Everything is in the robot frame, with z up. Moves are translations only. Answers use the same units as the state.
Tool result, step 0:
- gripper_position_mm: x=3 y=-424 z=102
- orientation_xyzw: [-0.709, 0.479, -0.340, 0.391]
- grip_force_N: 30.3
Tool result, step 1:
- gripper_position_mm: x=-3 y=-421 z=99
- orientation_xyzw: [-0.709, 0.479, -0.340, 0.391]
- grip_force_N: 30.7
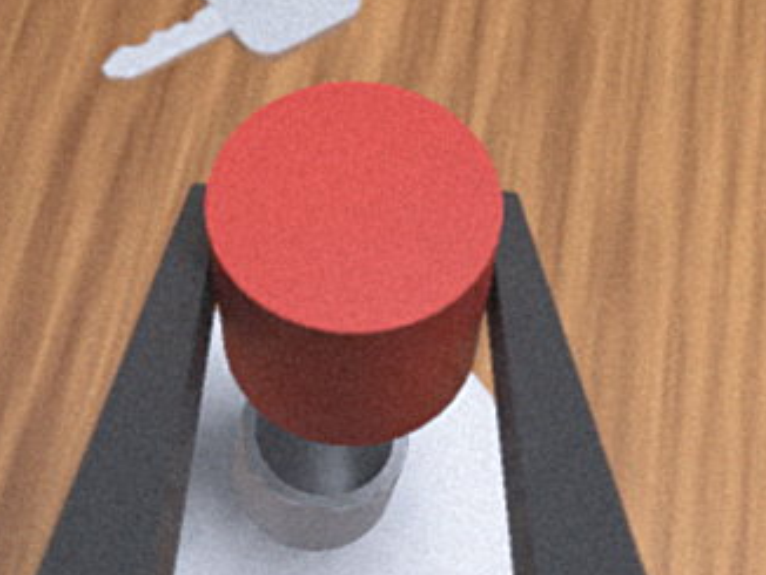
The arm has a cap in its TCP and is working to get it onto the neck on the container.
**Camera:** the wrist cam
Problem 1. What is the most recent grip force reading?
30.7 N

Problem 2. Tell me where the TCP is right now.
x=-3 y=-421 z=99

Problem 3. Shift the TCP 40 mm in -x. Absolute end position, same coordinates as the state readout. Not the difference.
x=-43 y=-421 z=99
